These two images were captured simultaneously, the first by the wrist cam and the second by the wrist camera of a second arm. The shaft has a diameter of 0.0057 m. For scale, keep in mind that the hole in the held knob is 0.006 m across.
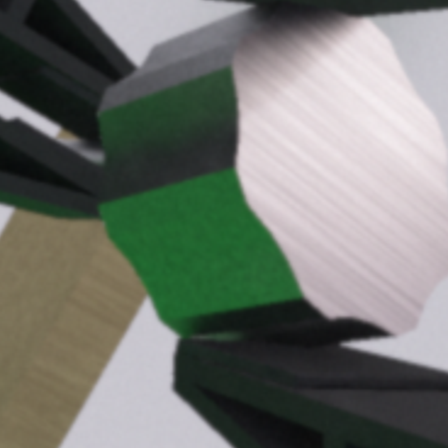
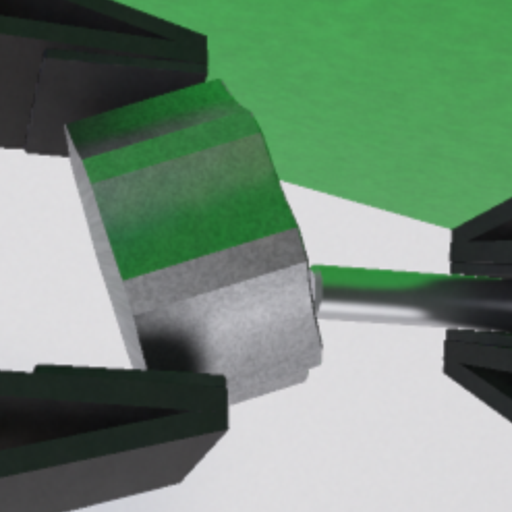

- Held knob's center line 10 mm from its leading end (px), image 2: (163, 260)
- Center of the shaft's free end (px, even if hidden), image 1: (234, 175)
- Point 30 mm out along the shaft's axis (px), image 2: (18, 270)
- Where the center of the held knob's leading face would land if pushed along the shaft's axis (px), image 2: (334, 235)
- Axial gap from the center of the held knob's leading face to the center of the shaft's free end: 7 mm
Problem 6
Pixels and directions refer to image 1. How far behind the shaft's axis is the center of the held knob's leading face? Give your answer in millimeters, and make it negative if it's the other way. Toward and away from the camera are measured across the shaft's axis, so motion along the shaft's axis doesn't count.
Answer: -8
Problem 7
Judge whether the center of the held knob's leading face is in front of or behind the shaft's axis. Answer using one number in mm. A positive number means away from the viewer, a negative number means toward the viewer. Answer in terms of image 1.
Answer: -8
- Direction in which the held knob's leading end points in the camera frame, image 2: [0.95, -0.29, 0.05]
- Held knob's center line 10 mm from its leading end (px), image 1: (296, 172)
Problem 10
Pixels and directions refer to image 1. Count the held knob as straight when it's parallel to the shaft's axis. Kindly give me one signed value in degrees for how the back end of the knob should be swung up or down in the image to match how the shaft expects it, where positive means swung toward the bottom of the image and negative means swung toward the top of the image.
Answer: +17°
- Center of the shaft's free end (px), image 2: (307, 291)
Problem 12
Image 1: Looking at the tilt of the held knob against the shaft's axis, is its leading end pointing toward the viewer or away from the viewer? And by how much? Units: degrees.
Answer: 14 degrees toward
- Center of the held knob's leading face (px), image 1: (207, 195)
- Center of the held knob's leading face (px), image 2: (262, 230)
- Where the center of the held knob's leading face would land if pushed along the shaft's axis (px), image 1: (162, 190)
